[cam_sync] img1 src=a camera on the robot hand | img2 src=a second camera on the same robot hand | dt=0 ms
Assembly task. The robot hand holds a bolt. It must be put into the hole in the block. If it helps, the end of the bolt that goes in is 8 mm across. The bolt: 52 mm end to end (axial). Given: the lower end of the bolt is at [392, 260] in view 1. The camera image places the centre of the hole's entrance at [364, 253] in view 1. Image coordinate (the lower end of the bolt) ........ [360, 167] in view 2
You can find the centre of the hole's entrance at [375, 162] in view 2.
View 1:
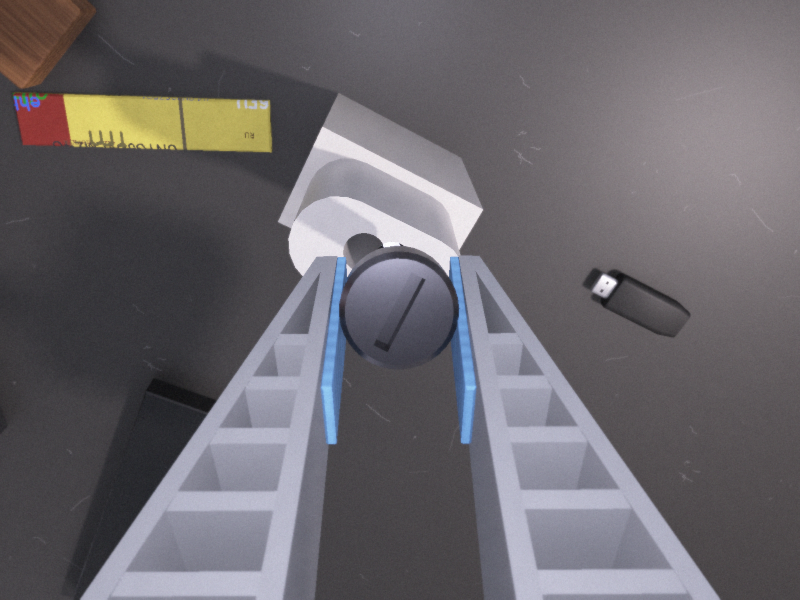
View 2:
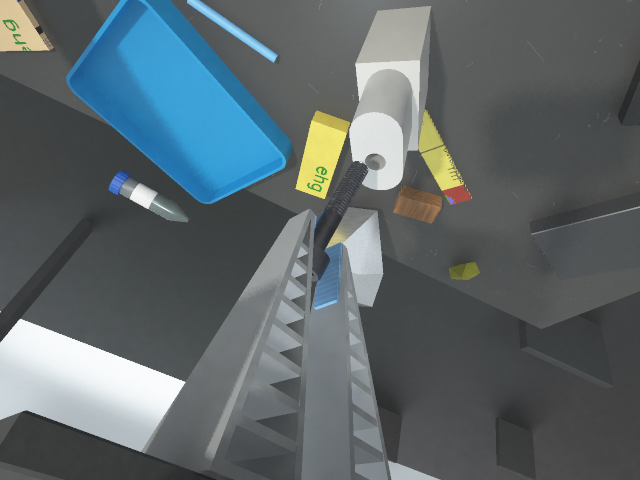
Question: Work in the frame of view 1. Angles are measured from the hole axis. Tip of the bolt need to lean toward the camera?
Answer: Yes

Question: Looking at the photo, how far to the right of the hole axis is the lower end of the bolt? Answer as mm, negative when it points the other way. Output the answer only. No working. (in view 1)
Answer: 5.9

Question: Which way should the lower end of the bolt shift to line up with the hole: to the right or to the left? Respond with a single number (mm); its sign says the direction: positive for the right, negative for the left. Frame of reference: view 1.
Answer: -5.9

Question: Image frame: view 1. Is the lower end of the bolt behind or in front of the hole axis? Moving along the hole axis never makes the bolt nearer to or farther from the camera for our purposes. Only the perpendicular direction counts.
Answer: In front

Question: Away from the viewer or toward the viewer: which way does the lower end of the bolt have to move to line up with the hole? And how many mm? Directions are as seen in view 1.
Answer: Away, 2.2 mm
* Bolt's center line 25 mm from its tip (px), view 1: [395, 279]
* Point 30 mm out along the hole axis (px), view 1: [358, 314]
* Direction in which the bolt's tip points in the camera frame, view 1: [-0.03, -0.18, 0.98]
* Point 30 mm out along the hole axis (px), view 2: [362, 211]
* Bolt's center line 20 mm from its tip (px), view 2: [339, 203]
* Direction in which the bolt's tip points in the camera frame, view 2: [0.45, -0.78, 0.44]
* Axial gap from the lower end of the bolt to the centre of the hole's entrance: 9.4 mm
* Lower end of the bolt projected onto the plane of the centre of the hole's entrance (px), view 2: [364, 153]
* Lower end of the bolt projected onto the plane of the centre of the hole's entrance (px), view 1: [392, 244]
